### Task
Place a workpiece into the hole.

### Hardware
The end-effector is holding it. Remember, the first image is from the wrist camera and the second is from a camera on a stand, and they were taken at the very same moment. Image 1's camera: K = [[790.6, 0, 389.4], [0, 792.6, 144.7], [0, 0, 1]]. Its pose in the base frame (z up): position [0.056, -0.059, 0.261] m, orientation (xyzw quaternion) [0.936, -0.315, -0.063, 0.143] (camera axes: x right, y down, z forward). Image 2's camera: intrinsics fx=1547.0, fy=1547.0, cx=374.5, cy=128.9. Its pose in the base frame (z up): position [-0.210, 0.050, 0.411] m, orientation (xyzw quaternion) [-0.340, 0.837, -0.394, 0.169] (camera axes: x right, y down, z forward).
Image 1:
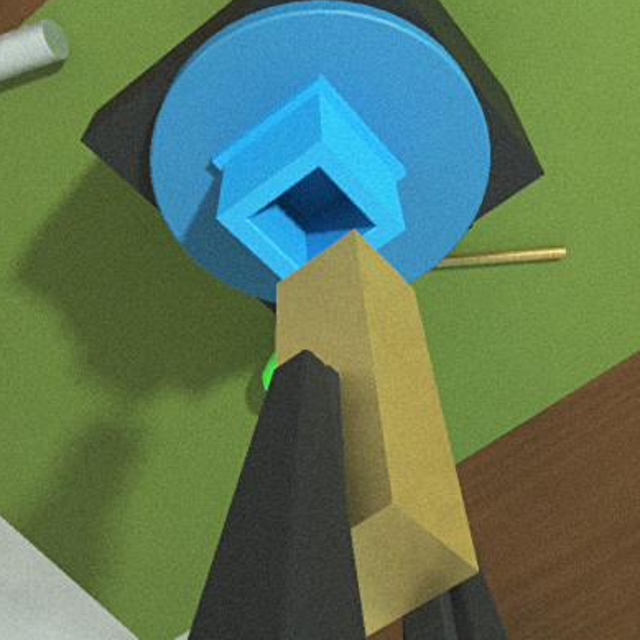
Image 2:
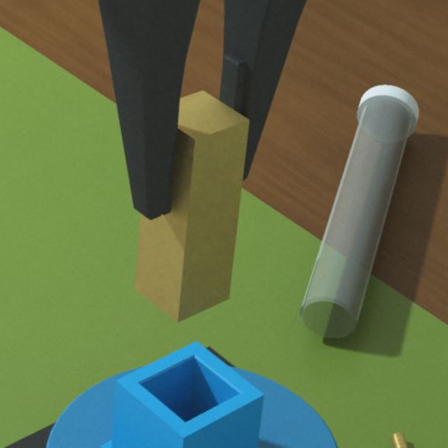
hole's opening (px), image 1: (312, 223)
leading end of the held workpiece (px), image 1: (346, 286)
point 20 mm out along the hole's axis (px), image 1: (314, 288)
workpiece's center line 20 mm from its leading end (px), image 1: (356, 374)
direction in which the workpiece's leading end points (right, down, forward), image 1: [-0.12, -0.47, 0.88]
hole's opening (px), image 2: (190, 387)
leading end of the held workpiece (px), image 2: (182, 294)
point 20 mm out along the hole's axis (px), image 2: (196, 323)
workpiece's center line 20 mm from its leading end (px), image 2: (188, 225)
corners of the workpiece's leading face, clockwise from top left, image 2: (134, 289), (186, 267), (229, 299), (177, 322)
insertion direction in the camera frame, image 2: [-0.13, 0.85, 0.50]
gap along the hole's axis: 24.6 mm
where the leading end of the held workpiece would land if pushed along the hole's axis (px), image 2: (174, 373)
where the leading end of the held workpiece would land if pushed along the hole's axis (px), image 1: (339, 206)

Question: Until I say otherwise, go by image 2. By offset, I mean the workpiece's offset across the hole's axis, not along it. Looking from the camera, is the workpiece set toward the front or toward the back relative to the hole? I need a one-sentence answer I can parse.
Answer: It is set toward the back.

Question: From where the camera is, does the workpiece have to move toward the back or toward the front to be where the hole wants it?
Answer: front

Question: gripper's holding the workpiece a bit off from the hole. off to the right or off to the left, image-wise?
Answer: to the left

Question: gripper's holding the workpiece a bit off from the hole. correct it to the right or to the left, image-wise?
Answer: to the right

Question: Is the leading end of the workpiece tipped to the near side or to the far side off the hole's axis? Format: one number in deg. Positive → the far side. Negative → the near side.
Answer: -1
